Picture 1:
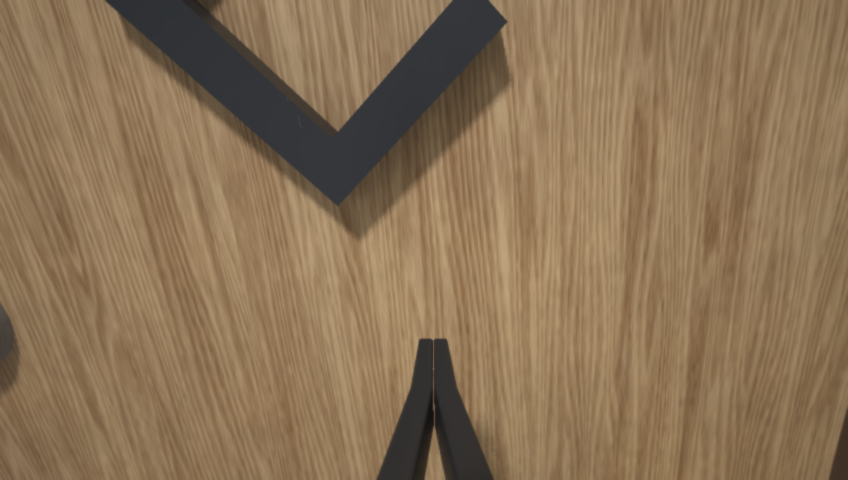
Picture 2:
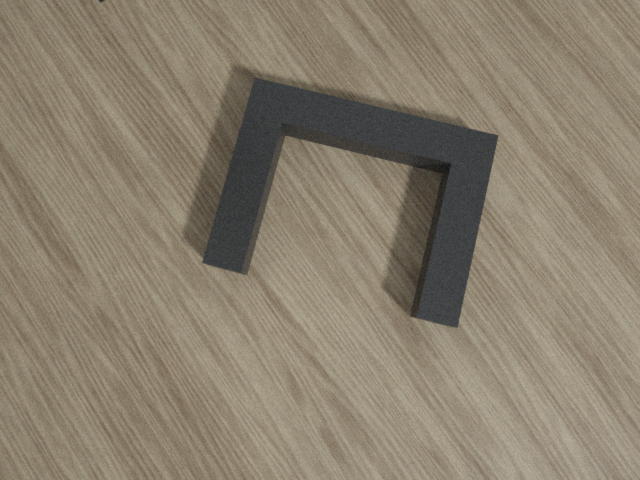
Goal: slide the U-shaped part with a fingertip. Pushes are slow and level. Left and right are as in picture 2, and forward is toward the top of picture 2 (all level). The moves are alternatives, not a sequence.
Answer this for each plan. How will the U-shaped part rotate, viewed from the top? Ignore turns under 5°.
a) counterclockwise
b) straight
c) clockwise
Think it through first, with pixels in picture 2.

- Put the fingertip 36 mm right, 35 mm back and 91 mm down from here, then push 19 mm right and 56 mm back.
Center of mass: (356, 180)
Path: (217, 124) to (245, 209)
Looking along the push, its line passes 71 mm right of the center of mass.
Pushing on the right turns it counterclockwise.
Answer: a

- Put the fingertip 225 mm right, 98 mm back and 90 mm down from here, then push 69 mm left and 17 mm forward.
Center of mass: (356, 180)
Path: (519, 221) to (407, 194)
The line of the push goes through the center of mass.
That leaves almost no lever to turn it.
Answer: b

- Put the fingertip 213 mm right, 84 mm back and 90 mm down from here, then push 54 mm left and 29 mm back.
Center of mass: (356, 180)
Path: (498, 199) to (413, 245)
Looking along the push, its line passes 51 mm left of the center of mass.
Pushing on the left turns it clockwise.
Answer: c

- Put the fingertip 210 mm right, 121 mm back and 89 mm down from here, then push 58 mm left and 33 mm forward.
Center of mass: (356, 180)
Path: (497, 257) to (402, 205)
Looking along the push, its line passes 1 mm right of the center of mass.
That leaves almost no lever to turn it.
Answer: b

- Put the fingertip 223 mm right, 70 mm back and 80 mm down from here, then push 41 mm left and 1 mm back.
Center of mass: (356, 180)
Path: (519, 173) to (451, 175)
The line of the push goes through the center of mass.
That leaves almost no lever to turn it.
Answer: b

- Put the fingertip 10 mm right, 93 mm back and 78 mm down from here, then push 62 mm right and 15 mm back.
Center of mass: (356, 180)
Path: (167, 210) to (270, 235)
Looking along the push, its line passes 46 mm right of the center of mass.
Pushing on the right turns it counterclockwise.
Answer: a
